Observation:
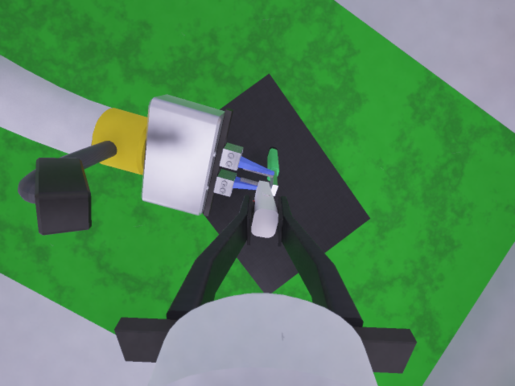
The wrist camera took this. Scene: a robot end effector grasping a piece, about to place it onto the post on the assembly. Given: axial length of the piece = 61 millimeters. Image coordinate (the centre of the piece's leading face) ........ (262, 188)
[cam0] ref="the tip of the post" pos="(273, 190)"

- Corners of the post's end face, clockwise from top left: (273, 184), (278, 186), (274, 195), (269, 194)
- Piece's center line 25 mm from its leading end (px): (263, 200)
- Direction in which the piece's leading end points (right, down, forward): [-0.01, -0.41, 0.91]
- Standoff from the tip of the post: 1.4 mm
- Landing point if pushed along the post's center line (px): (262, 188)
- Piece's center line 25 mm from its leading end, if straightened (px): (261, 201)

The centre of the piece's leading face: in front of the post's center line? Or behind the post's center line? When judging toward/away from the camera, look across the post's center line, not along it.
In front

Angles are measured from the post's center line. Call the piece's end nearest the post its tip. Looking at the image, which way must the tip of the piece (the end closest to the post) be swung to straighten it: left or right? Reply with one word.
right

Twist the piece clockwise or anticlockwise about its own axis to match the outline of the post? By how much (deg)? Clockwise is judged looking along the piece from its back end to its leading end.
5° clockwise

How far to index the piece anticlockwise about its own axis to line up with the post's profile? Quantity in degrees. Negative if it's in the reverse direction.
-5

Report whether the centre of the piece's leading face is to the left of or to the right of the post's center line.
Left

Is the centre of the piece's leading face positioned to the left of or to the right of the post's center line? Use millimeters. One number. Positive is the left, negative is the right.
+10.3

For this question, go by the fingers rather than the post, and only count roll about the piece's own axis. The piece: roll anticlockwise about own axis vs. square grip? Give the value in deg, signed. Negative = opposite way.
-10
